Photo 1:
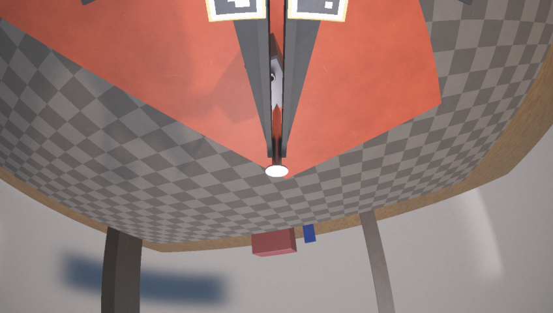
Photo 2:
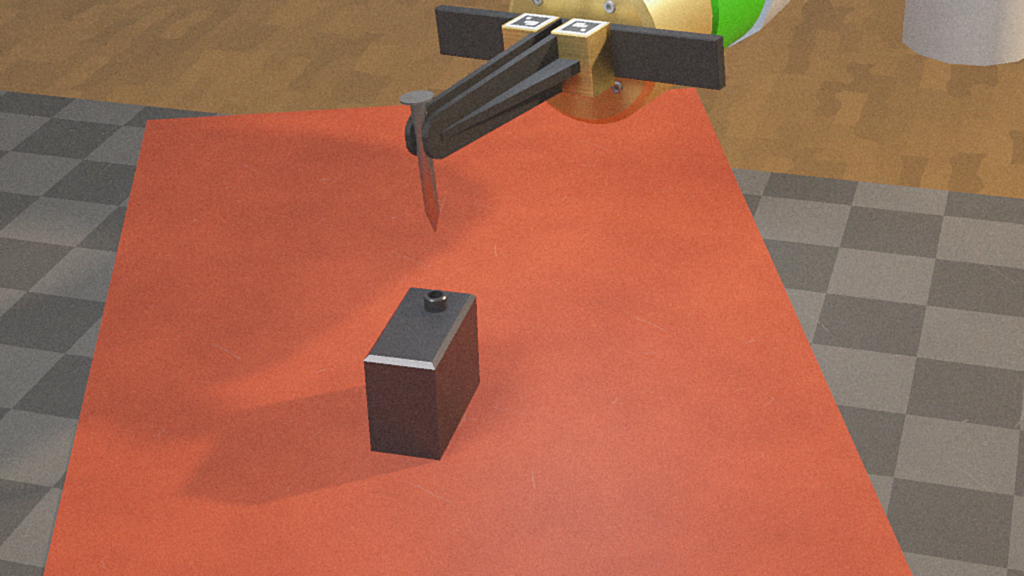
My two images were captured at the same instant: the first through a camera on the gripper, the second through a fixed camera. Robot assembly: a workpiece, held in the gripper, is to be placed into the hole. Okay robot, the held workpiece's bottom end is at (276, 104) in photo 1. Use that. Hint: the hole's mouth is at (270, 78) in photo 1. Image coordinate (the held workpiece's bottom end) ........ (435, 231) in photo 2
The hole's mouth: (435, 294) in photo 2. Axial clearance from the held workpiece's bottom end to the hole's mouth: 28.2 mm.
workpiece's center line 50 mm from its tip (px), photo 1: (276, 166)
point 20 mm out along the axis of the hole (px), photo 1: (272, 95)
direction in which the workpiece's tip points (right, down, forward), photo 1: [0.00, -0.83, 0.55]
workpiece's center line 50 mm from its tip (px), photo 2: (417, 104)
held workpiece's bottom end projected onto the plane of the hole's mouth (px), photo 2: (438, 297)
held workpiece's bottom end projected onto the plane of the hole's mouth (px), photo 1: (273, 79)
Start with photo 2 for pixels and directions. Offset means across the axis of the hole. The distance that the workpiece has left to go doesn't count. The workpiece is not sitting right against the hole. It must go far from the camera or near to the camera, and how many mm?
Far from the camera, by 2 mm.
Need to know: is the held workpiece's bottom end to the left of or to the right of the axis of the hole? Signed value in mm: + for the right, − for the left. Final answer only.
1
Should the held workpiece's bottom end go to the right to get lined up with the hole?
no
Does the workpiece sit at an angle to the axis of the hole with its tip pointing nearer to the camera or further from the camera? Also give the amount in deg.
nearer, 3.4°
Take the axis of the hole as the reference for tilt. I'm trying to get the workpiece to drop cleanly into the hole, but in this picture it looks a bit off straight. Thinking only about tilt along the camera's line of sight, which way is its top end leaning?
Away from the camera
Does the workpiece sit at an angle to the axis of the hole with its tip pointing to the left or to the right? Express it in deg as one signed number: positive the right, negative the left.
4.3
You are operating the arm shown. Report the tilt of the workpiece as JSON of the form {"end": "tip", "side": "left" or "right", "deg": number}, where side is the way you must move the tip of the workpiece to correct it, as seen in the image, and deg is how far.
{"end": "tip", "side": "left", "deg": 4.3}
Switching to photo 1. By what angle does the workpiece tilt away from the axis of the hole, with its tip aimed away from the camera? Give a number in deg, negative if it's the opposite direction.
0.5
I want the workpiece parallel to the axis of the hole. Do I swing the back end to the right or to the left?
right
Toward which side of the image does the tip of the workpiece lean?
Right
